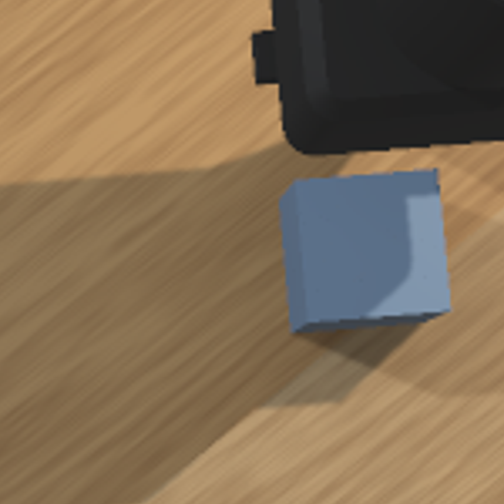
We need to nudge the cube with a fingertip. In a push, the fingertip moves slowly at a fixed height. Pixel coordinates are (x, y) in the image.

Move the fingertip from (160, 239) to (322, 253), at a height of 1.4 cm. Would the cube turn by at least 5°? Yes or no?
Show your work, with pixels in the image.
In the image, it goes mostly right.
The center of mass is at (361, 253). Projected to the push's height, it's at (358, 256).
The push's line passes through the center of mass.
Pushing right, through the center of mass, slides it with almost no turn.
Answer: No
